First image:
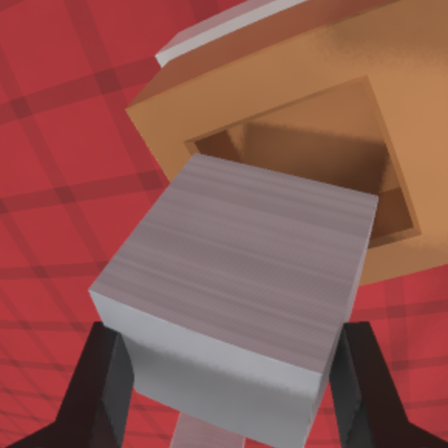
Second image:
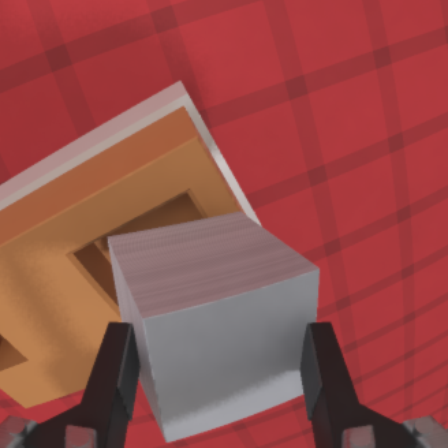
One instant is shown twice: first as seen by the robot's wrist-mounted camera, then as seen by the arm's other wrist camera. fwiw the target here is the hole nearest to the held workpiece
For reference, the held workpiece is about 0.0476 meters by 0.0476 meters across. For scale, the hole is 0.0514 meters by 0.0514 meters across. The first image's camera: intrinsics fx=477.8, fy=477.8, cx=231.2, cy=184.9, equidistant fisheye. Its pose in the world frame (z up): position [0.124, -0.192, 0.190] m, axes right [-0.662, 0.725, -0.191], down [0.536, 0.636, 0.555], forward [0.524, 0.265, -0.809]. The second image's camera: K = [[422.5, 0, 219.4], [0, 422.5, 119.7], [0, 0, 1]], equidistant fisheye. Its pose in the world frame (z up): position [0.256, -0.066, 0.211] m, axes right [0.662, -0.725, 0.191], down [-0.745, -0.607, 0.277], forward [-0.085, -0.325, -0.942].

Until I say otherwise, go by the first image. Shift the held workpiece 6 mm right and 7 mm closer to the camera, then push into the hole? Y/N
No. Tilt the held workpiece's tail end 12.4 degrees right and 7.4 degrees closer to the camera, pivoting on its leading end. Turn it 26.6 degrees counterclockwise, as seen from its tail end. Then make that move, and guide it straight in.
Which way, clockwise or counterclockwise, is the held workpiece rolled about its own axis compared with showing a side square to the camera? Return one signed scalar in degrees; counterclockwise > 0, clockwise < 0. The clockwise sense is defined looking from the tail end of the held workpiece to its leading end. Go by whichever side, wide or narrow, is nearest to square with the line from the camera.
15.7
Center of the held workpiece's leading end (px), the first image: [280, 239]
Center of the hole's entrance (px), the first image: [308, 189]
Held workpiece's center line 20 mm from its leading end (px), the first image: [253, 294]
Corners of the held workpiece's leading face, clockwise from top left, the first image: [195, 152], [379, 195], [351, 311], [209, 269]
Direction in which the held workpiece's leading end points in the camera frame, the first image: [0.40, -0.61, 0.68]
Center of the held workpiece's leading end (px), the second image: [182, 283]
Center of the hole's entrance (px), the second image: [162, 274]
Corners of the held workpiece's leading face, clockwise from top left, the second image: [107, 236], [240, 210], [243, 318], [127, 348]
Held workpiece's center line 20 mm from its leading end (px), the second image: [202, 312]
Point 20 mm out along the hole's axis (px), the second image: [167, 306]
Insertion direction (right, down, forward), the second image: [-0.19, -0.28, 0.94]
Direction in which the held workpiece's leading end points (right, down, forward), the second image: [-0.40, -0.14, 0.91]
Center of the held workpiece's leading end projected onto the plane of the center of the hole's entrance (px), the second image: [177, 259]
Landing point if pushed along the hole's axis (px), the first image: [286, 205]
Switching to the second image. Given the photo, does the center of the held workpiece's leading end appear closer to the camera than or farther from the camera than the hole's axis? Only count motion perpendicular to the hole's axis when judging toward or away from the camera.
Closer
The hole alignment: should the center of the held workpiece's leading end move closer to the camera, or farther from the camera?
Farther
